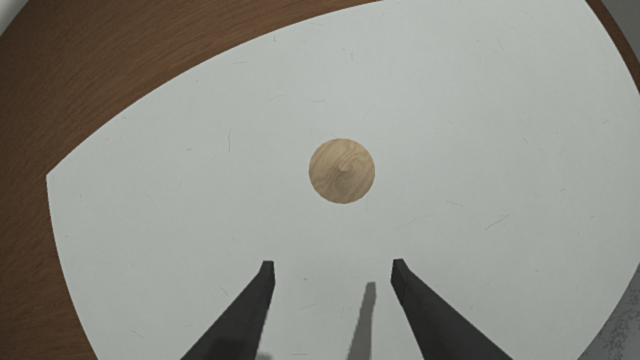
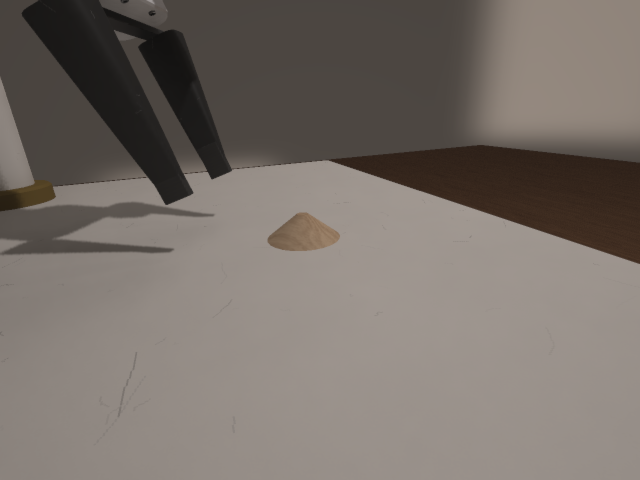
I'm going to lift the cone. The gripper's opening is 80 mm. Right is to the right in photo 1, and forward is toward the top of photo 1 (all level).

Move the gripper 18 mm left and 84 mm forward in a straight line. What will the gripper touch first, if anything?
Nothing
